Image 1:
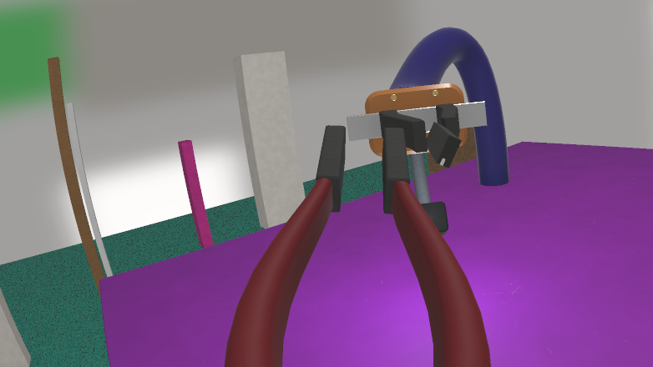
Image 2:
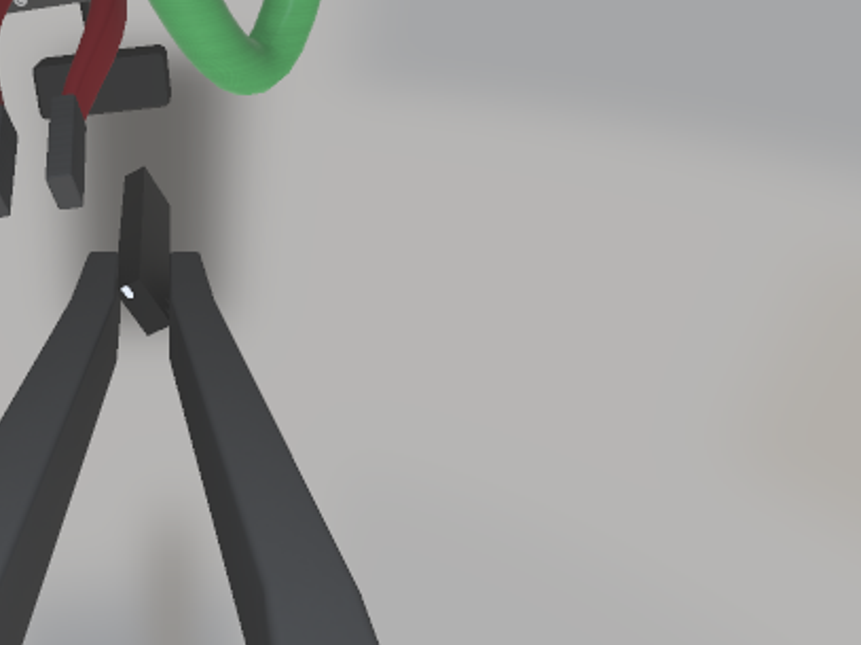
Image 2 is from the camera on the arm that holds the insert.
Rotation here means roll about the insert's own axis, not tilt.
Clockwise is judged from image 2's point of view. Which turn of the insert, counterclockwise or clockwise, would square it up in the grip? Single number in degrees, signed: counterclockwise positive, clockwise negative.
-30
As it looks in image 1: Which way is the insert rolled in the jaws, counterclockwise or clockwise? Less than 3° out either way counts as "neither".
Clockwise
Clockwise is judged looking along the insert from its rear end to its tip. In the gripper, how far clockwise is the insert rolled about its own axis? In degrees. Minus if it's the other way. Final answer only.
-30
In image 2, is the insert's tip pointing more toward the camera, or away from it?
Away
